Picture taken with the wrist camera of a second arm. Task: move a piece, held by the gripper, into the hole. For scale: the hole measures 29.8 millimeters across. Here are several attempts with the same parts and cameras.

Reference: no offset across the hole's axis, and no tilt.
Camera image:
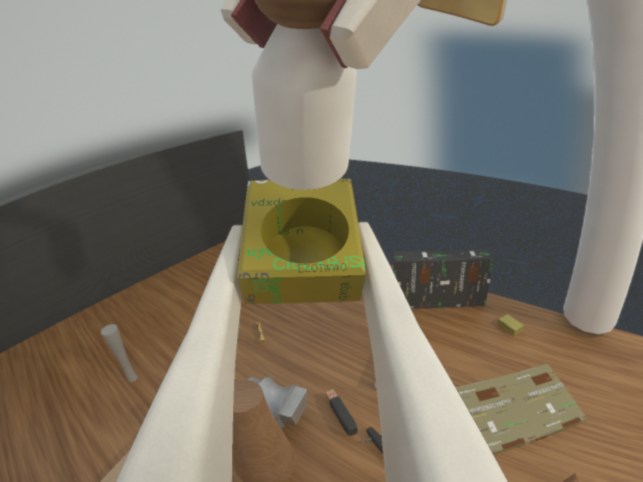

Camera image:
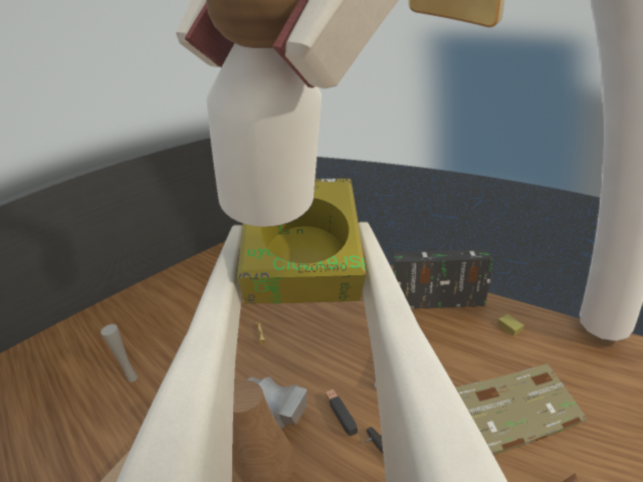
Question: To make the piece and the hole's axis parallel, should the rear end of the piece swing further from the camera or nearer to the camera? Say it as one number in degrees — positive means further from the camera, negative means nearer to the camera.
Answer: -3.7

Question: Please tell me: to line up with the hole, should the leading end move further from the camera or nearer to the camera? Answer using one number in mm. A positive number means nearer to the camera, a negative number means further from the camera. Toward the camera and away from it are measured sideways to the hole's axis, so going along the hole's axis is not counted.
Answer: -12

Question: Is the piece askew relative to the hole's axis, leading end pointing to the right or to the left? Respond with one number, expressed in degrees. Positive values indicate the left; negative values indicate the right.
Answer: +3.2
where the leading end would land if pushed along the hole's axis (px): [273, 257]

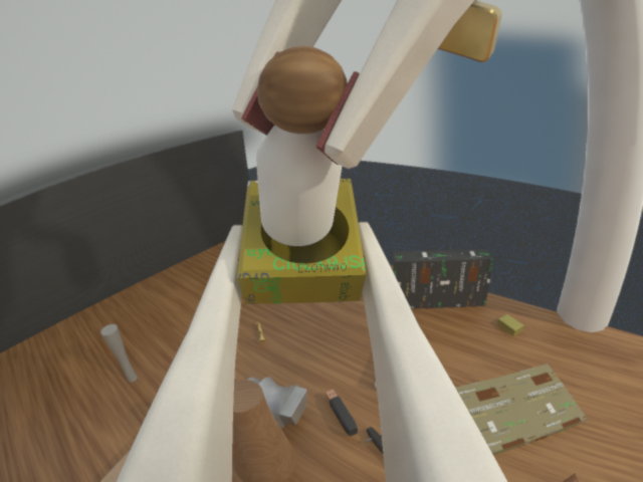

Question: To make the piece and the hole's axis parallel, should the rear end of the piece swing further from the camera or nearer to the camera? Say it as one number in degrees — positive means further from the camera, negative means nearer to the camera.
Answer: +4.2

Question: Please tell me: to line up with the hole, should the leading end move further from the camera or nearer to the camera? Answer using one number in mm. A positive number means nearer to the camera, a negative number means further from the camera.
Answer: +4

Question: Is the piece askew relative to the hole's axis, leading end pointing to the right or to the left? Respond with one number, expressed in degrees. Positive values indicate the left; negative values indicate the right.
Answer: +2.6
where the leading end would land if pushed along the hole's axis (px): [297, 219]

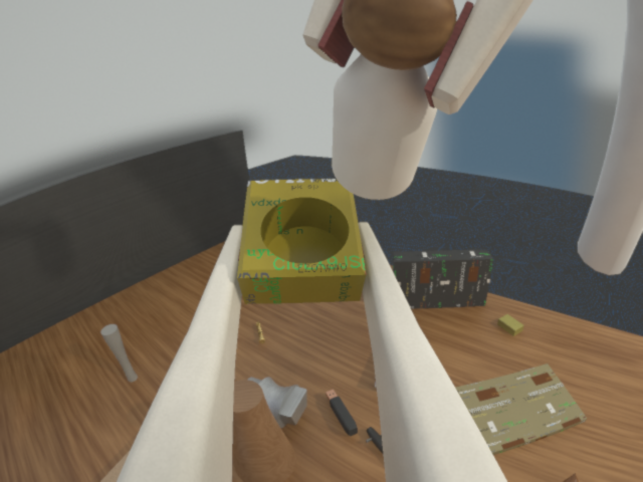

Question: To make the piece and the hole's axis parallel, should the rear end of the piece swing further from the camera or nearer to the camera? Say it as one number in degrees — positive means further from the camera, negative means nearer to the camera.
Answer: +15.0

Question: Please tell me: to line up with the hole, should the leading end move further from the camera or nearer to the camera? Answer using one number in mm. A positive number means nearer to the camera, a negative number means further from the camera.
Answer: +4

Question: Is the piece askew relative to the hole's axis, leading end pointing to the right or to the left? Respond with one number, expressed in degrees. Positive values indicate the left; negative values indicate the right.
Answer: -0.6
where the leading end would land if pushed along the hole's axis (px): [363, 223]

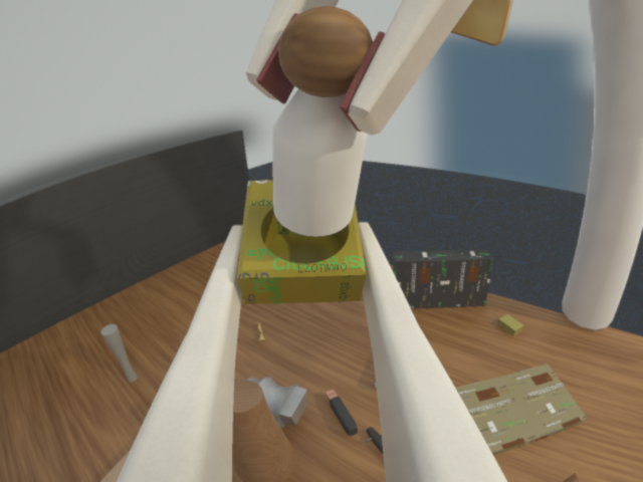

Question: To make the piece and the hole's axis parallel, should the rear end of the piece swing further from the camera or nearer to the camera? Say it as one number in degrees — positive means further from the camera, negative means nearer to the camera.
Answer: -3.2

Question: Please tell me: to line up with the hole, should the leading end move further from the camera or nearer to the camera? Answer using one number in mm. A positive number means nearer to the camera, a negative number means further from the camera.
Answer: -2

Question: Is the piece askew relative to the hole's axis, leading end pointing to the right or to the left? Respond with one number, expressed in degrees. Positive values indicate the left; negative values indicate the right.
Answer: +2.8
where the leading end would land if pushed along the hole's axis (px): [312, 232]

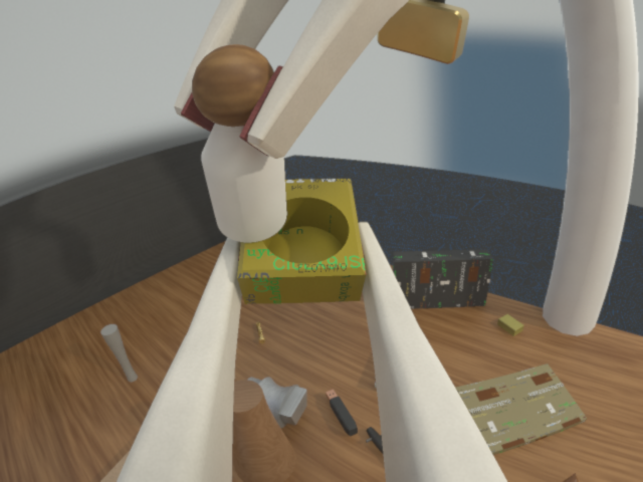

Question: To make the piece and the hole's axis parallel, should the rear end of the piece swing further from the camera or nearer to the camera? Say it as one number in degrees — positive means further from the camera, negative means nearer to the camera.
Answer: -0.3

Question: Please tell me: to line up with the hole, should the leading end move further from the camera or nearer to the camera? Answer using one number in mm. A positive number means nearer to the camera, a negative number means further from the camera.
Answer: +7

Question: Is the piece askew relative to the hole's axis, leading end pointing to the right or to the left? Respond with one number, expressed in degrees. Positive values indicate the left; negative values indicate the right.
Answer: +0.4
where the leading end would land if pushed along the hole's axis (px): [251, 216]

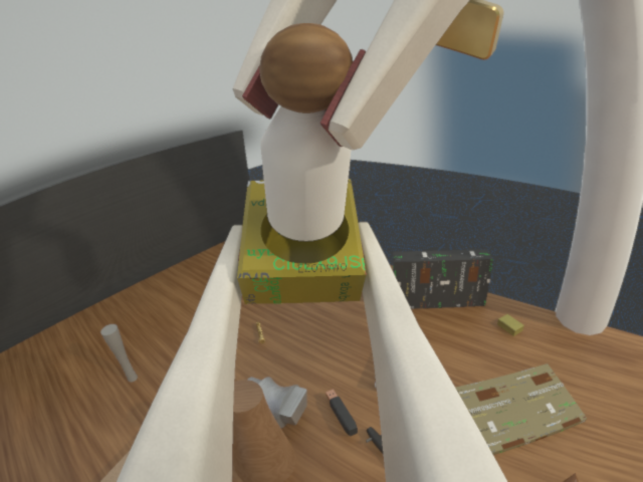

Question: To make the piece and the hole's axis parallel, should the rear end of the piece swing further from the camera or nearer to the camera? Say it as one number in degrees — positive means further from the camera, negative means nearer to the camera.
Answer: +0.2

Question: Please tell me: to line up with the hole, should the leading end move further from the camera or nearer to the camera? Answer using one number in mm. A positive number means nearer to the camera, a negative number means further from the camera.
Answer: +1

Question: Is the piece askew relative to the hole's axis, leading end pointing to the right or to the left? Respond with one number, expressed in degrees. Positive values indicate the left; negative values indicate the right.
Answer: +0.3
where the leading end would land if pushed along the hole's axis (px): [305, 226]

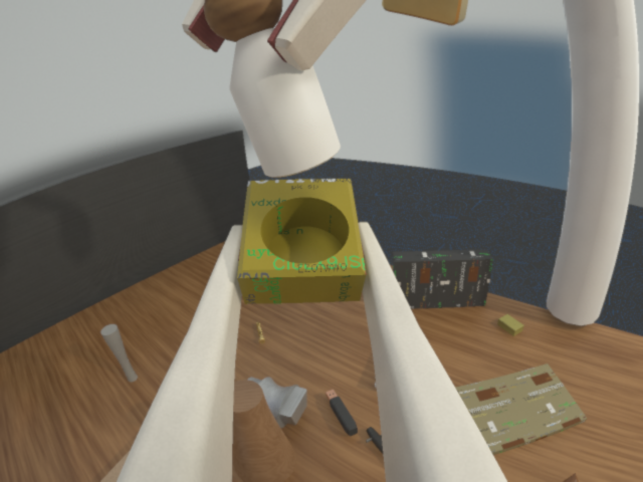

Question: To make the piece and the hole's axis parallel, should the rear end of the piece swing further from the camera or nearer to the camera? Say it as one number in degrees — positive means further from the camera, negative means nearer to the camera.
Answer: -20.5

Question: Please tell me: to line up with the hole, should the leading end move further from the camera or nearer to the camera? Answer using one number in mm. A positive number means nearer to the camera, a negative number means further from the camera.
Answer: +7

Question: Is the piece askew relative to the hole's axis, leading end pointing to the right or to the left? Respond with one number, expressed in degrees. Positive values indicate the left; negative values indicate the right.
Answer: -19.1
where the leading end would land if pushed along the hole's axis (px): [302, 212]
